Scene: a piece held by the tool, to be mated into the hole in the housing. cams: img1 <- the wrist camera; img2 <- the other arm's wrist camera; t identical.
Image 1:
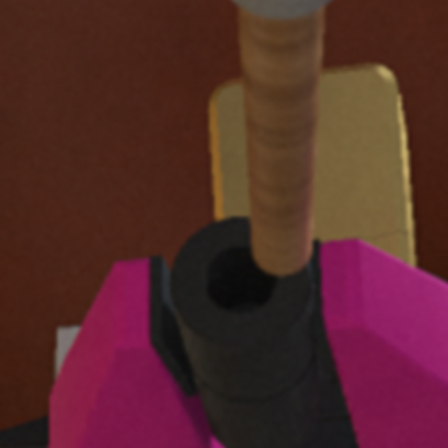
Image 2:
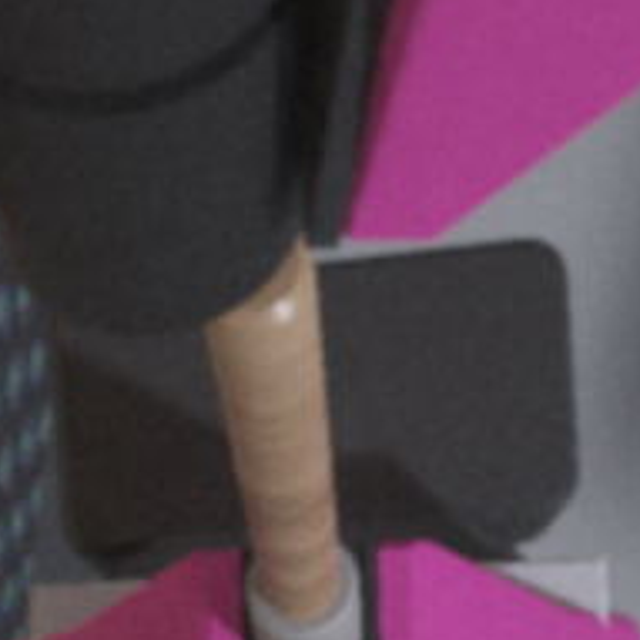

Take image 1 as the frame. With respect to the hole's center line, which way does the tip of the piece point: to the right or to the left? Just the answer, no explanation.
left
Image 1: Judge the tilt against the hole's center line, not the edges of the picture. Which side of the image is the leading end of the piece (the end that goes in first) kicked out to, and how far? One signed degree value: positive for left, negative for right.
1.8°
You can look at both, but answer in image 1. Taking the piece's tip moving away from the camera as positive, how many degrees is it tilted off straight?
4.7°
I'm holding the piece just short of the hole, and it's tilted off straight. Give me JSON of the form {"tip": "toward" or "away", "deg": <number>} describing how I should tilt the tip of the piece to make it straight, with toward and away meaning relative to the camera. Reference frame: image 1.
{"tip": "toward", "deg": 4.7}
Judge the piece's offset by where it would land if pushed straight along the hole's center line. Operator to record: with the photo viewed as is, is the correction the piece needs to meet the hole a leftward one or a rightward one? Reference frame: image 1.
Leftward
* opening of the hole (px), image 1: (240, 279)
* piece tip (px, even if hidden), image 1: (281, 249)
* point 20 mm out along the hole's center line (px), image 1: (222, 169)
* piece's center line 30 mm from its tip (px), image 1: (281, 80)
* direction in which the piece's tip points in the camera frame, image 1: [-0.02, 0.20, 0.98]
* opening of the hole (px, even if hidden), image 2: (150, 195)
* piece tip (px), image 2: (253, 267)
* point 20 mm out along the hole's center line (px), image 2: (186, 429)
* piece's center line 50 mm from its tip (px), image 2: (305, 611)
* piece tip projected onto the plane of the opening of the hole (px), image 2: (248, 195)
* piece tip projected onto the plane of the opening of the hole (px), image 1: (284, 274)
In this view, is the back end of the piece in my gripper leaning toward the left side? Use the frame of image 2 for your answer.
No
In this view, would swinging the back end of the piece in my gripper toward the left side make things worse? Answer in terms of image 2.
No
